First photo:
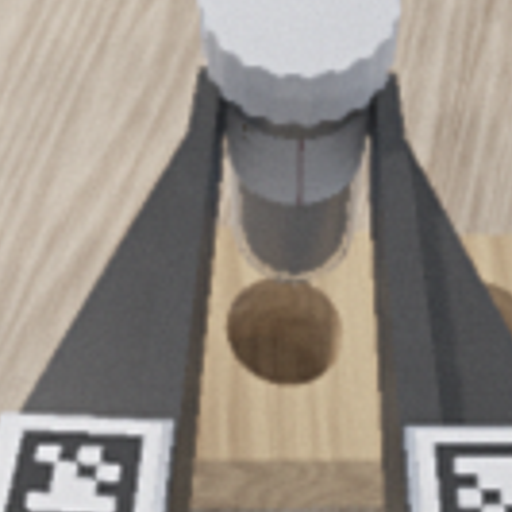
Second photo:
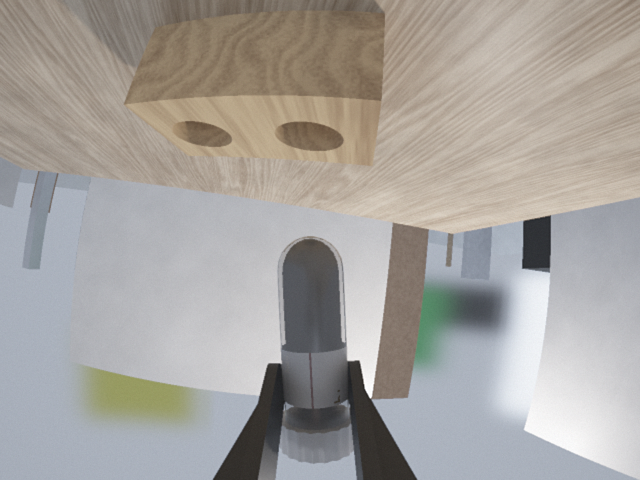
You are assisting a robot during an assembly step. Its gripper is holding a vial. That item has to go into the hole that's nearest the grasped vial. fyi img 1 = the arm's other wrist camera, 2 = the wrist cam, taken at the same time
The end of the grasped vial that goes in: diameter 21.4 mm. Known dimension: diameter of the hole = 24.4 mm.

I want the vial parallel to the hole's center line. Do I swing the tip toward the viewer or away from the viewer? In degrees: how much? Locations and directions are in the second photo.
toward, 1°
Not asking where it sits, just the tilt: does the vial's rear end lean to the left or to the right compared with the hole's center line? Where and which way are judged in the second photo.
right
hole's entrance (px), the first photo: (285, 330)
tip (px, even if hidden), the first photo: (293, 250)
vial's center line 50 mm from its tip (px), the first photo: (297, 89)
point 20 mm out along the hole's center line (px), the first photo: (302, 288)
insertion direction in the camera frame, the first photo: [-0.20, 0.54, 0.82]
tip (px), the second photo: (309, 236)
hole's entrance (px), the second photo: (309, 137)
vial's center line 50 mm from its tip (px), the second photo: (315, 387)
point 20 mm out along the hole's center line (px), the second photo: (301, 191)
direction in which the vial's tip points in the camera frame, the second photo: [-0.04, -0.99, 0.12]
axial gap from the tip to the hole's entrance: 34.7 mm
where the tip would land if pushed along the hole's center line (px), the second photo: (321, 138)
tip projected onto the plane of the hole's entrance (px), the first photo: (263, 327)
